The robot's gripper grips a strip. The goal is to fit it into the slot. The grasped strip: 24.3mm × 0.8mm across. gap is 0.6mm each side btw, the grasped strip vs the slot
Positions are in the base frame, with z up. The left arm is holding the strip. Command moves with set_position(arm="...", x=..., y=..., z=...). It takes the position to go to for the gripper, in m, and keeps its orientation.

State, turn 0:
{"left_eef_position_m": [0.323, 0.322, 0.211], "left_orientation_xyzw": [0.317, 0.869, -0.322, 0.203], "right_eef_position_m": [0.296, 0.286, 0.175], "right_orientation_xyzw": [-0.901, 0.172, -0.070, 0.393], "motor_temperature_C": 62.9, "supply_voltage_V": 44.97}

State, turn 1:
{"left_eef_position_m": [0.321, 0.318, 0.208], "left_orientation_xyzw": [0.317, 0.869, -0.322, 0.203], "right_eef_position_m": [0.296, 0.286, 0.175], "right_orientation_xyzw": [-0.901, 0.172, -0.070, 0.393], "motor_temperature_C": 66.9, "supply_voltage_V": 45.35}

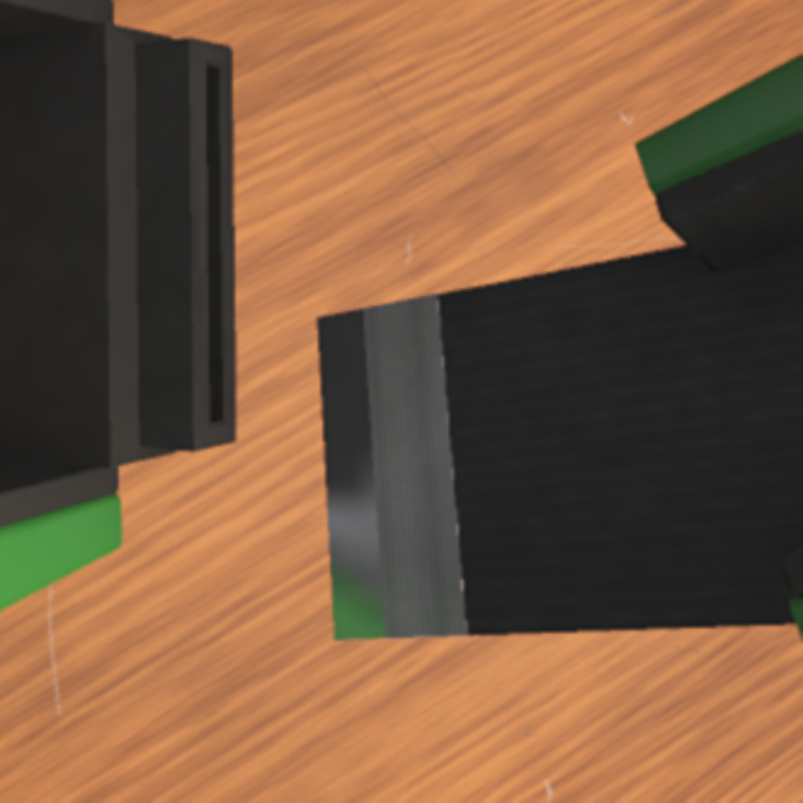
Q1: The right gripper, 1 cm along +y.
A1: set_position(arm="right", x=0.296, y=0.296, z=0.175)
